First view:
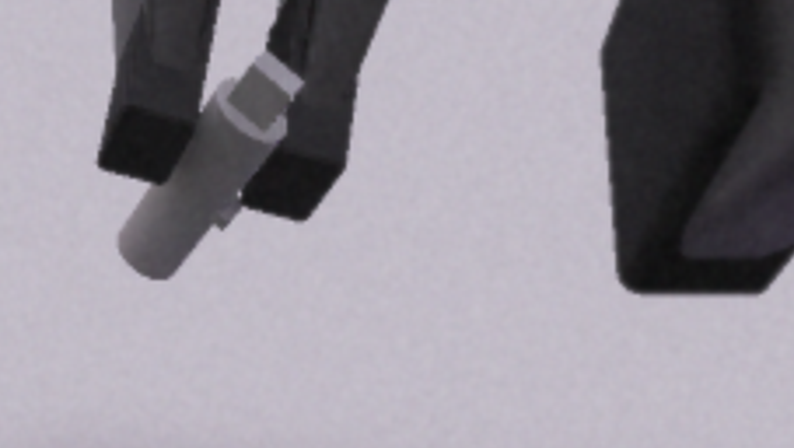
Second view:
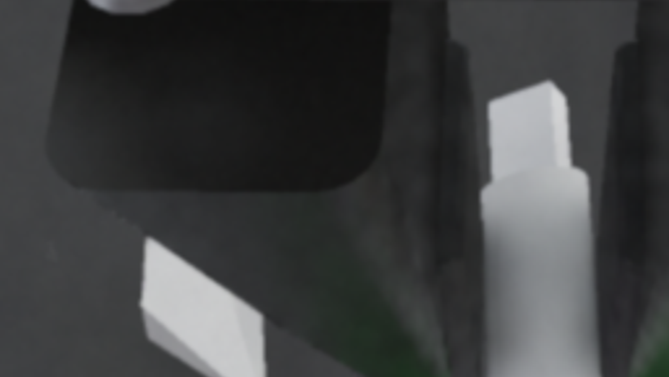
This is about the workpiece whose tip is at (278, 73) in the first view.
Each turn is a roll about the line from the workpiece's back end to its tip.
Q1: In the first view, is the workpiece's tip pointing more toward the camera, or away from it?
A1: toward
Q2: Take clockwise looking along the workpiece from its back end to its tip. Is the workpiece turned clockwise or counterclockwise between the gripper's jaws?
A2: counterclockwise
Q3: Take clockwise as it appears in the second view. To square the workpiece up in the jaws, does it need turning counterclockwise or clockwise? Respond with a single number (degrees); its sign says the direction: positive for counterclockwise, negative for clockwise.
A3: -27
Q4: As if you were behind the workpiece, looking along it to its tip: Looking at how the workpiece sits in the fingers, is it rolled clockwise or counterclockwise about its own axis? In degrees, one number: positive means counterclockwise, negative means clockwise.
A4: 27
